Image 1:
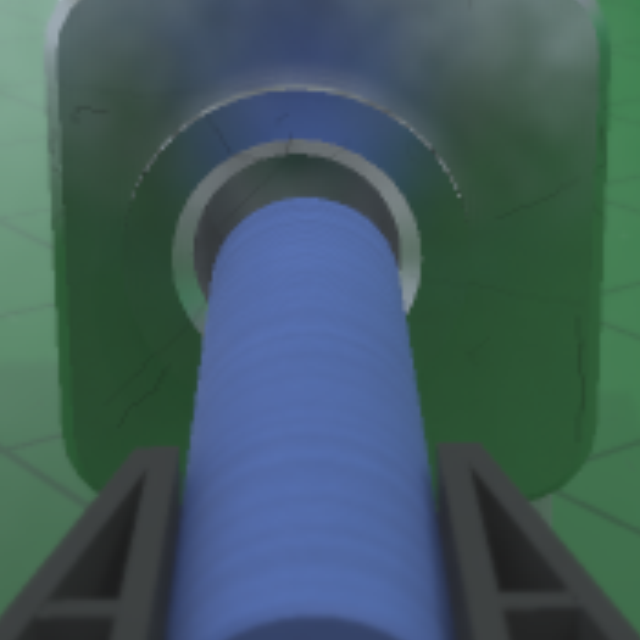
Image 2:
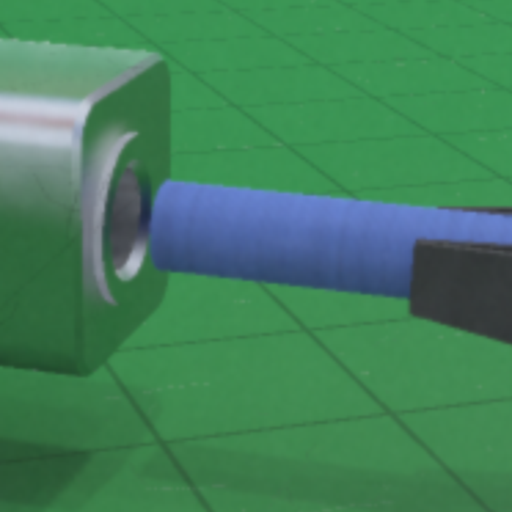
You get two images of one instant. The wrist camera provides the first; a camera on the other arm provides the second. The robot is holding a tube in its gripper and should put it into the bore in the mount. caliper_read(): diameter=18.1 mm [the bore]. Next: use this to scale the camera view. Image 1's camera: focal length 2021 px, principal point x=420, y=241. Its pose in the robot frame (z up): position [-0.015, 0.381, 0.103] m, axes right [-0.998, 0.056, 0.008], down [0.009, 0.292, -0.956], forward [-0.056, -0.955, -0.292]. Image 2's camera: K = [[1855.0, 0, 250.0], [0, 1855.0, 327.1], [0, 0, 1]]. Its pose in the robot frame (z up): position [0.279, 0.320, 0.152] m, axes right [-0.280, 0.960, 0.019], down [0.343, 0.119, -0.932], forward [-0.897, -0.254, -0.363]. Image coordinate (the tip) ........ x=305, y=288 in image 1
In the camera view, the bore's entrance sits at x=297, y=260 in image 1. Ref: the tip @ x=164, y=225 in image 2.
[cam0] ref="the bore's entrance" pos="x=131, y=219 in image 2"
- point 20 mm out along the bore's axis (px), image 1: x=296, y=338
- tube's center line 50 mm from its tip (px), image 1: x=309, y=549
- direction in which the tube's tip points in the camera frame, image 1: [-0.06, -0.29, 0.95]
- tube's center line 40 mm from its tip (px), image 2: x=387, y=250
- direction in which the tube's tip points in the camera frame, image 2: [-0.96, -0.12, 0.25]
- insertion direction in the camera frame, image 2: [-0.96, -0.12, 0.25]
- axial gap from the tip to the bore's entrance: 5.8 mm
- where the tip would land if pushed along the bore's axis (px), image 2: x=133, y=222
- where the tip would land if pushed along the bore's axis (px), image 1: x=305, y=267
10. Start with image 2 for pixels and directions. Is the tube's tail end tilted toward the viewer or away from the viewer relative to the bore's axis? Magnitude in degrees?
0°
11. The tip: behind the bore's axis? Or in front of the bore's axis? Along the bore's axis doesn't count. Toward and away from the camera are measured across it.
behind
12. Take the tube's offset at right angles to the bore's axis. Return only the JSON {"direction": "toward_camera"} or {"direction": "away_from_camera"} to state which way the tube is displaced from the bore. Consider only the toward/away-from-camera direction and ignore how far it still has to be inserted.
{"direction": "away_from_camera"}
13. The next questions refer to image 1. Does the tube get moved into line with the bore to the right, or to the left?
left
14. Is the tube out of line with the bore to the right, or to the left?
right
